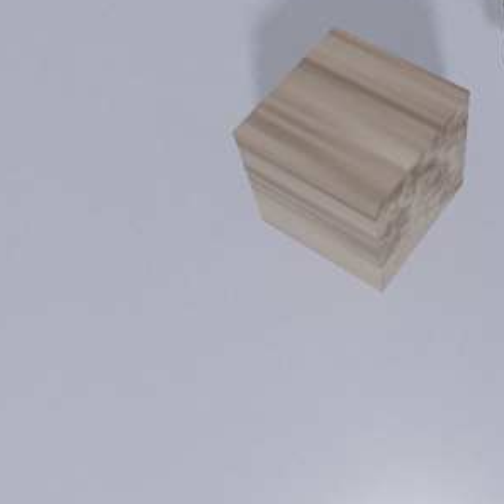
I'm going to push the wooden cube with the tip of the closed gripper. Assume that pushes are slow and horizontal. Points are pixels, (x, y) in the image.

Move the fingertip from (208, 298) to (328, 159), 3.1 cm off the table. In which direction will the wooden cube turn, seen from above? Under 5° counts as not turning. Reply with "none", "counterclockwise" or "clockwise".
none
